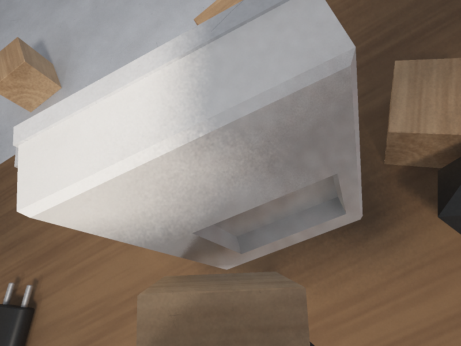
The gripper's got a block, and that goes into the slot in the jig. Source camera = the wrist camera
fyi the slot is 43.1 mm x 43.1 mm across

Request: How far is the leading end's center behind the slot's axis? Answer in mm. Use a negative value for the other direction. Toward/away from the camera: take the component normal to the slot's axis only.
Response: -4.0
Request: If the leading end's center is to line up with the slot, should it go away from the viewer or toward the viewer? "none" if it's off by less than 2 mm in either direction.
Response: Away
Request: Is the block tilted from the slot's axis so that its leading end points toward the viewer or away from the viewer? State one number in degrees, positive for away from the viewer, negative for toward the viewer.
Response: -15
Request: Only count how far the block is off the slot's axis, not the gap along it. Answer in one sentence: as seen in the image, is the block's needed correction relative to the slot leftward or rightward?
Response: Its needed correction is rightward.
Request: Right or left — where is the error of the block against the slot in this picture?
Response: Left
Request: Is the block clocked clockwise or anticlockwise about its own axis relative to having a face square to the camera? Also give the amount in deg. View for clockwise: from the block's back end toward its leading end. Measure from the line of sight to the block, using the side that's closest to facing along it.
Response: 1° clockwise
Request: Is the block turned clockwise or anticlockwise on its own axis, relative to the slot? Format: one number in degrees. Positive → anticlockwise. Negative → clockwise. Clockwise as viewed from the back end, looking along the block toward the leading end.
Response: -22
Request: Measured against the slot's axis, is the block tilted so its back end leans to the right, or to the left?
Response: Left
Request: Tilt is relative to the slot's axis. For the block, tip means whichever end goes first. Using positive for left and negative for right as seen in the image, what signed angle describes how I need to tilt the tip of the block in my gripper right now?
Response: 15°
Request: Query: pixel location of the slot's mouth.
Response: (279, 222)
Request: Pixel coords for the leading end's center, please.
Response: (221, 280)
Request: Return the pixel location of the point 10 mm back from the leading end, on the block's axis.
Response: (222, 316)
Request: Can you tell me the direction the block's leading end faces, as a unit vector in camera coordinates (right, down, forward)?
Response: [-0.03, -0.98, 0.20]
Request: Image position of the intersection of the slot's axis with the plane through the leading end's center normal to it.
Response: (293, 260)
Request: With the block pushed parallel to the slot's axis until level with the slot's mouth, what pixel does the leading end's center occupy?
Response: (211, 240)
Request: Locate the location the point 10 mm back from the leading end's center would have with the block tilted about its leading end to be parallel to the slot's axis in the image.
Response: (230, 315)
